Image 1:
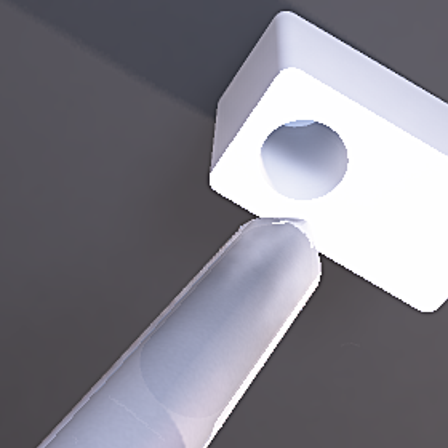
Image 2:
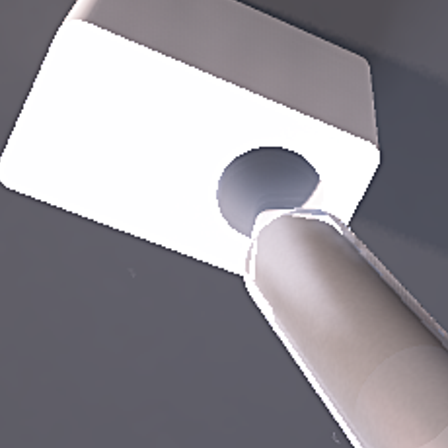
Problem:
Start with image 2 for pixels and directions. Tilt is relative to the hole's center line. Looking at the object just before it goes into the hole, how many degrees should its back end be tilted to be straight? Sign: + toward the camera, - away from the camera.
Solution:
-3°
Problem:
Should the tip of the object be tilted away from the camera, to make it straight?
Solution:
No
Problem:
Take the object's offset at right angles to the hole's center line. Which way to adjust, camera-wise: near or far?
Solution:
Far.
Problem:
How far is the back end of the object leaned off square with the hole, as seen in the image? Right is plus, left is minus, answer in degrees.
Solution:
20°
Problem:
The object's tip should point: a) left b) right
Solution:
b
